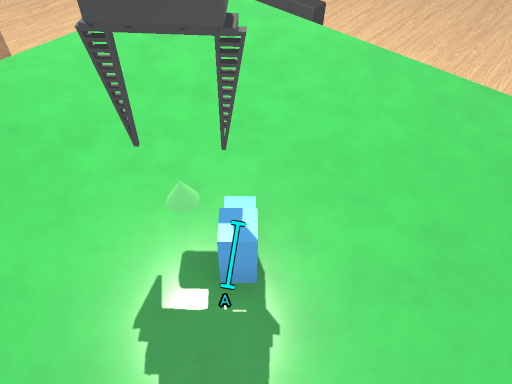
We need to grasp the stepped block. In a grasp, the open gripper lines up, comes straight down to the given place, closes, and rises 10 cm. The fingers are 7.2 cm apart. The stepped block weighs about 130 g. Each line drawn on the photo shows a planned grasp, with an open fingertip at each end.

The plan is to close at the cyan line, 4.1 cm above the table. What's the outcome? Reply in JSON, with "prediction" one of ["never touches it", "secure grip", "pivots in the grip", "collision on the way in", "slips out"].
{"prediction": "secure grip"}
